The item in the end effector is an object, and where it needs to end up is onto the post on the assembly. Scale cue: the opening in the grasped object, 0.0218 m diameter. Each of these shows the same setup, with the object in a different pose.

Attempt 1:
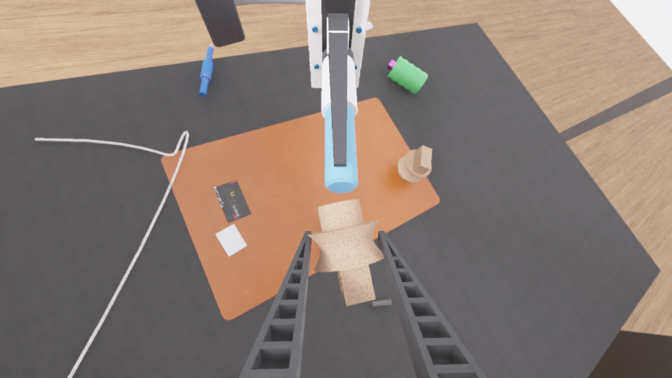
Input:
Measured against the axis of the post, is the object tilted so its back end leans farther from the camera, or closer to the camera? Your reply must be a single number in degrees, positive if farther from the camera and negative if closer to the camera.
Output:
18.2
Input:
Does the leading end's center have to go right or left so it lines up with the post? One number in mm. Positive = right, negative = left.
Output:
2
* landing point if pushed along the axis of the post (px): (337, 187)
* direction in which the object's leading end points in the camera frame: [-0.20, -0.97, 0.11]

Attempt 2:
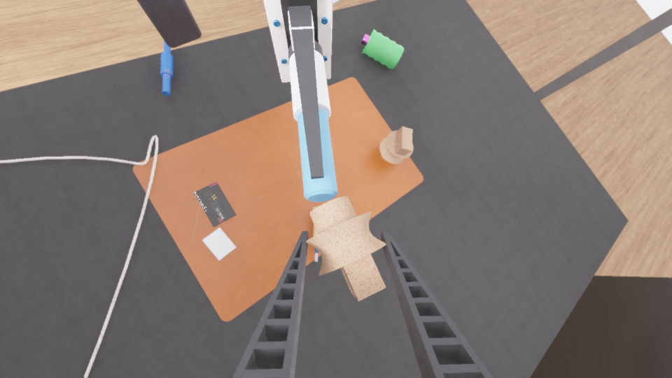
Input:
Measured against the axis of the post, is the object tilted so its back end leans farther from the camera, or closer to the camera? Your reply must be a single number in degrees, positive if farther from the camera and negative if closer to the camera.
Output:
5.5
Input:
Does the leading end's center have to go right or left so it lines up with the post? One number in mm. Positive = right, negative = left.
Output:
-4
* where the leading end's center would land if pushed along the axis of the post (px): (327, 197)
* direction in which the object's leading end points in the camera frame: [-0.41, -0.89, 0.20]

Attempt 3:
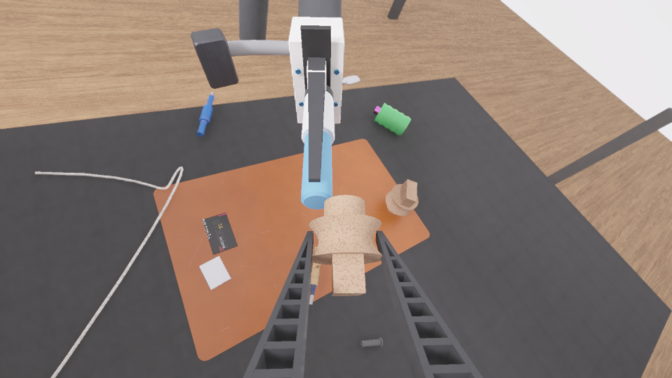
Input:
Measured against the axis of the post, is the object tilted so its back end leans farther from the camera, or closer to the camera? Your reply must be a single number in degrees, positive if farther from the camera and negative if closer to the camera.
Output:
10.8
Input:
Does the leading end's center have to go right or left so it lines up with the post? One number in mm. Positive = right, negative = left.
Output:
-18
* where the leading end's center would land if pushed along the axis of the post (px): (344, 198)
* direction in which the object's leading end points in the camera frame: [-0.02, -0.91, 0.42]

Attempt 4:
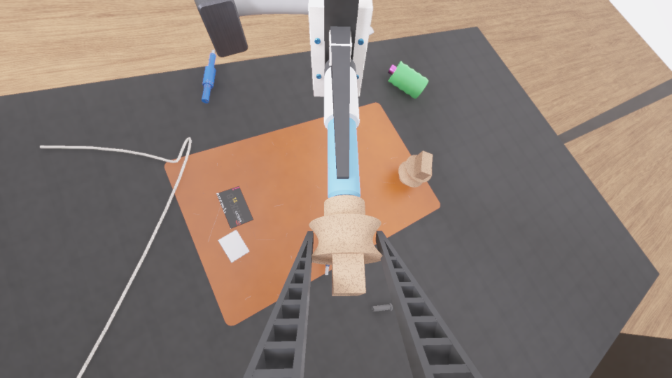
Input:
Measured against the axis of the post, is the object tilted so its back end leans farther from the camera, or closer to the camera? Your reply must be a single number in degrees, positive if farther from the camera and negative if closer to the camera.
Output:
0.0
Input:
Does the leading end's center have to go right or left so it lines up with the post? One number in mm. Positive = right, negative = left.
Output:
0
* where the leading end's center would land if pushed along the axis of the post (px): (344, 199)
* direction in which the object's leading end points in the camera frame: [-0.02, -0.91, 0.42]

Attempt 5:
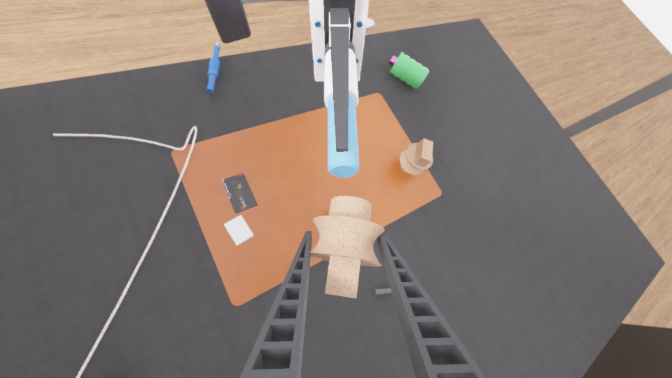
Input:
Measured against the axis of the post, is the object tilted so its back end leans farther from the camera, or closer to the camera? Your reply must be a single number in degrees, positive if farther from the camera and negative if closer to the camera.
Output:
3.6
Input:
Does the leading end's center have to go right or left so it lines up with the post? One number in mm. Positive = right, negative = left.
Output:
-4
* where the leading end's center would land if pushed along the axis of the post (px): (349, 171)
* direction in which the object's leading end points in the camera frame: [0.14, -0.93, 0.35]

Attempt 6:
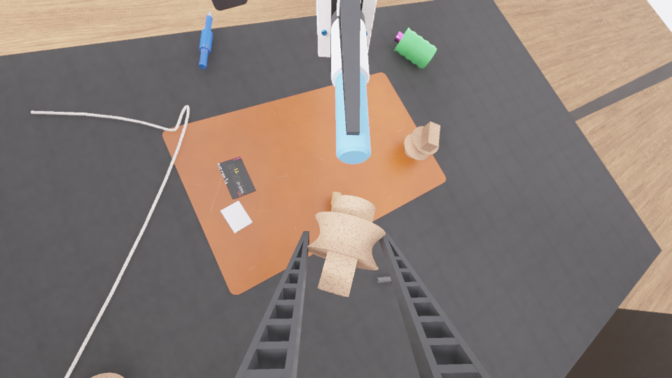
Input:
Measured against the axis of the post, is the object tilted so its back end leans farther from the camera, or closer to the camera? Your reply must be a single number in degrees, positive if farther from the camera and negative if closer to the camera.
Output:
-3.3
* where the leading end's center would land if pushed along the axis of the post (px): (354, 169)
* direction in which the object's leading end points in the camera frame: [0.27, -0.89, 0.38]

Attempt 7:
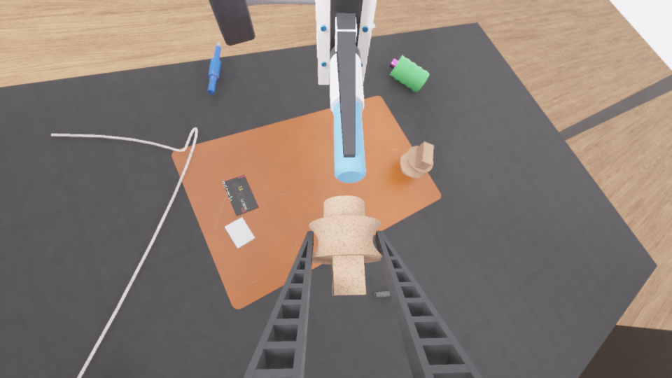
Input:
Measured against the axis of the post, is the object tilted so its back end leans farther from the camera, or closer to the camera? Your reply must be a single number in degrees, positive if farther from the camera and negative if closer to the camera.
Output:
2.0
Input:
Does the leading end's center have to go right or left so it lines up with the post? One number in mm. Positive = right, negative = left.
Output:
5
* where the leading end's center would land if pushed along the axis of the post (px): (343, 176)
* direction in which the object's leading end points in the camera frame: [-0.02, -0.92, 0.39]

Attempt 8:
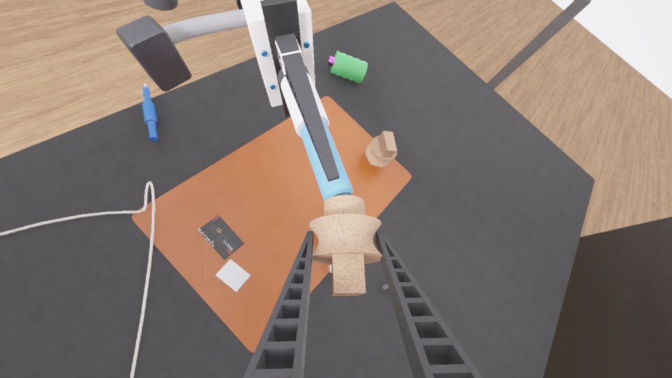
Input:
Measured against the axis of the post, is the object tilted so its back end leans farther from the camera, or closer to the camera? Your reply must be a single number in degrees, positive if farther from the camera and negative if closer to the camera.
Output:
-4.2
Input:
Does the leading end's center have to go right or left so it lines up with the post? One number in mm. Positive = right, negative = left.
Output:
-2
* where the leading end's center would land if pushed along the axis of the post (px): (340, 193)
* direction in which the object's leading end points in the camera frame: [-0.02, -0.91, 0.42]
